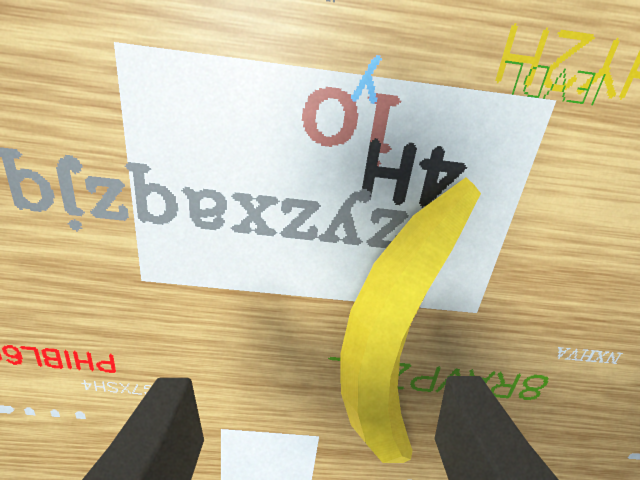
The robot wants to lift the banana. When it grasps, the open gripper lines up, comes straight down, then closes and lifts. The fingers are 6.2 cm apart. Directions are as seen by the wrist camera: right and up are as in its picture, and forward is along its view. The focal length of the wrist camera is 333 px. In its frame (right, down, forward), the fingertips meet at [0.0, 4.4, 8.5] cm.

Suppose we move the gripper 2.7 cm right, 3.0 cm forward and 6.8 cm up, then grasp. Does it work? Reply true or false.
false
